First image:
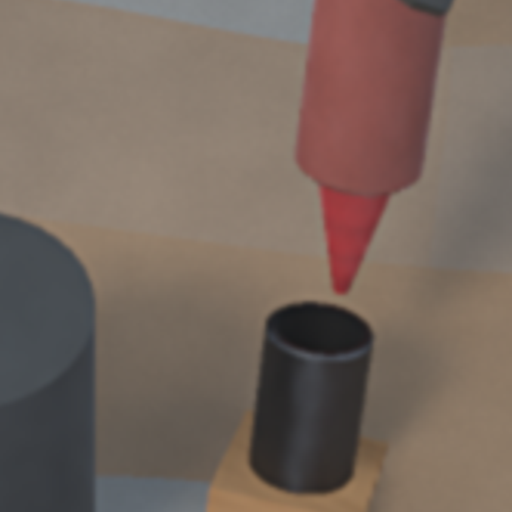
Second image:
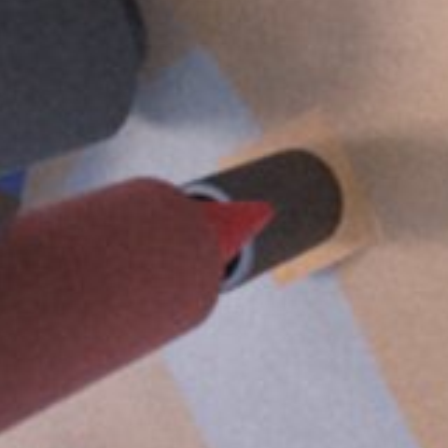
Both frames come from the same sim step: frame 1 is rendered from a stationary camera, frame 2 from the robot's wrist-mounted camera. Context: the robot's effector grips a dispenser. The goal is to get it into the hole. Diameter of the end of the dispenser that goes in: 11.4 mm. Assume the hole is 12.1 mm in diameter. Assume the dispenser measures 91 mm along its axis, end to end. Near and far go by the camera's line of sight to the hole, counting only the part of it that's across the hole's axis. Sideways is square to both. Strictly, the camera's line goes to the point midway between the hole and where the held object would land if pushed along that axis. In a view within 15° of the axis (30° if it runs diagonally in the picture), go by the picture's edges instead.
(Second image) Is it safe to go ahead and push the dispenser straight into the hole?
No. Shift the dispenser 10.7 mm away from the camera. Then push it straight in.
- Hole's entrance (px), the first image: [319, 328]
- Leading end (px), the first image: [340, 290]
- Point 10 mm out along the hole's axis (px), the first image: [328, 263]
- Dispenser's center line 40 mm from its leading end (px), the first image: [377, 26]
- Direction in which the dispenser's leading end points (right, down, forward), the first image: [-0.09, 0.89, 0.45]
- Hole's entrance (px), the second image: [202, 239]
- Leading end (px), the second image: [265, 210]
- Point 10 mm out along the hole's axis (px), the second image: [147, 262]
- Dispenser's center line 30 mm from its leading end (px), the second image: [83, 286]
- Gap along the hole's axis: 0.2 mm
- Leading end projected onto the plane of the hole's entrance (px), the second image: [265, 210]
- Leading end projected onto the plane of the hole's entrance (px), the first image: [340, 291]

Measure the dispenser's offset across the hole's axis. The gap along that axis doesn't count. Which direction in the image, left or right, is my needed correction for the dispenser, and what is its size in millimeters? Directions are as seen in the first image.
Left, 2.1 mm
